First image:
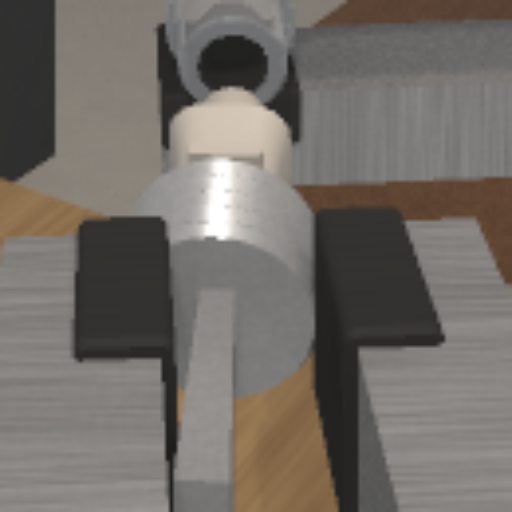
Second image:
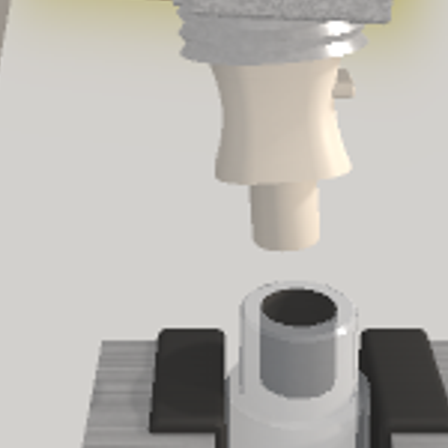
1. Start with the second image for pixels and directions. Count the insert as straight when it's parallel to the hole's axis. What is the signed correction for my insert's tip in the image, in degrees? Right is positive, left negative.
-4°
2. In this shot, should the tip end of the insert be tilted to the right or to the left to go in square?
It should be tilted to the left.
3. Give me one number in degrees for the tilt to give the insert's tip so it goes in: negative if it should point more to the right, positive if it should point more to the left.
+4°
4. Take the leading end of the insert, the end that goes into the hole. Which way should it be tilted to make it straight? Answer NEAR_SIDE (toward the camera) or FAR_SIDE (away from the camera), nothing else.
FAR_SIDE
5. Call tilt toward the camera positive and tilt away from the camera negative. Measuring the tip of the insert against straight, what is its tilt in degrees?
+4°
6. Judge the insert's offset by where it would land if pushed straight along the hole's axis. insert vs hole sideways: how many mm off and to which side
1.4 mm, left
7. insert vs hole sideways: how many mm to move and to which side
1.4 mm, right
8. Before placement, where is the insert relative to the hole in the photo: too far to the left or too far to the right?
It's too far to the left.
